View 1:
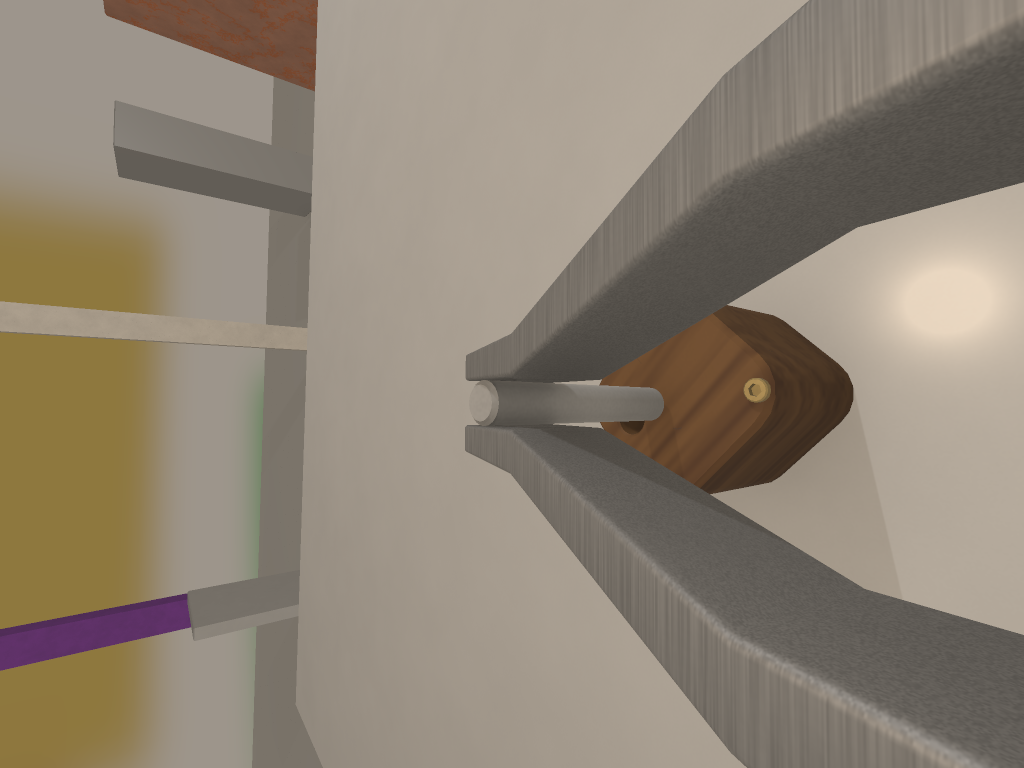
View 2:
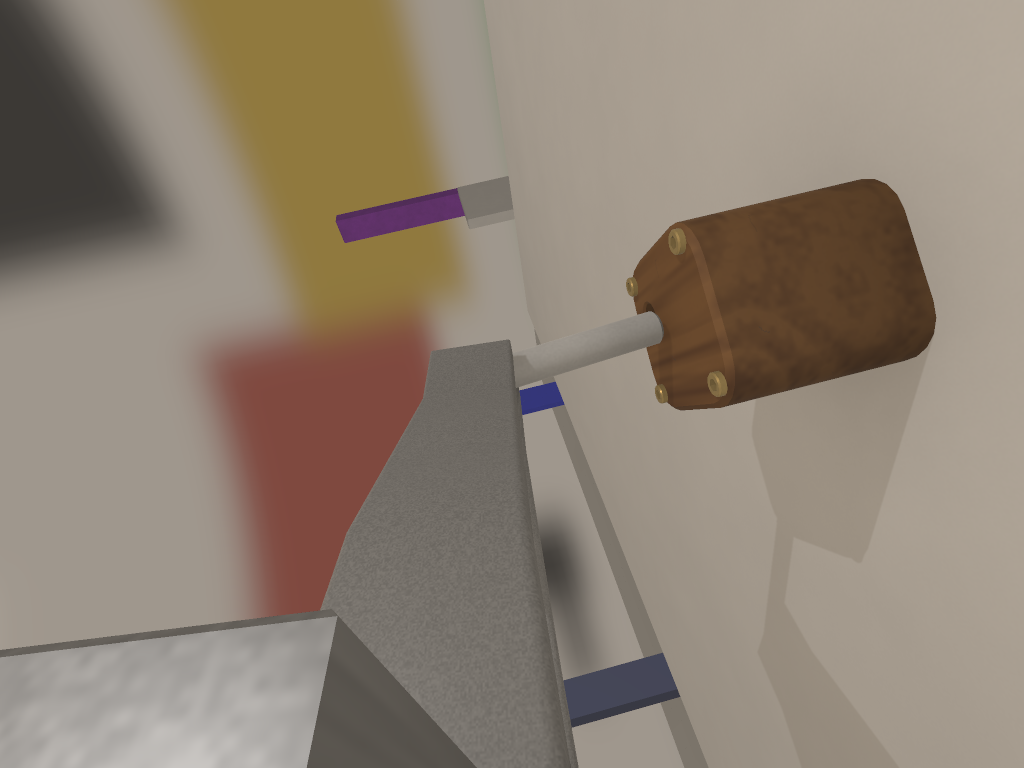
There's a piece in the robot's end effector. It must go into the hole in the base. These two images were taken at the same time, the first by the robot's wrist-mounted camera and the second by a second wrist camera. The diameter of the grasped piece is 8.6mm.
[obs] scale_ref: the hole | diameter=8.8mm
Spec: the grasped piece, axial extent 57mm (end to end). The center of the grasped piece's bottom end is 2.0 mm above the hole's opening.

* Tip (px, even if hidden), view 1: (651, 404)
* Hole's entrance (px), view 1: (630, 418)
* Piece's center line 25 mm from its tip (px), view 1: (590, 403)
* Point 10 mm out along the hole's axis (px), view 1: (605, 419)
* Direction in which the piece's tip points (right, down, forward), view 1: [0.74, 0.03, 0.67]
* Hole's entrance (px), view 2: (650, 319)
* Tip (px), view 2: (656, 326)
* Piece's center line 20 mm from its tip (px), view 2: (584, 348)
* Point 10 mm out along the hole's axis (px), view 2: (615, 328)
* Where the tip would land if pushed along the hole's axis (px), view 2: (664, 324)
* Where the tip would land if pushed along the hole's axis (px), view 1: (655, 404)

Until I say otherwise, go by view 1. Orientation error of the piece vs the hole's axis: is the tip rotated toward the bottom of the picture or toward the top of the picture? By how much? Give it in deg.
0 degrees

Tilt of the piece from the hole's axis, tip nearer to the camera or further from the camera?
Further

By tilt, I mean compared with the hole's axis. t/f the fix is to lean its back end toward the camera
false

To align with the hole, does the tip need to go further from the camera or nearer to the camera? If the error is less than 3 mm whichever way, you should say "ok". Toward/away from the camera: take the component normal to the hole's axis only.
Further

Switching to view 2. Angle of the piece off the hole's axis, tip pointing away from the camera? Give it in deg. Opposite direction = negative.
4

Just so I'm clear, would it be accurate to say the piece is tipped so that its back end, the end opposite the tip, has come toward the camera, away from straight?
Yes
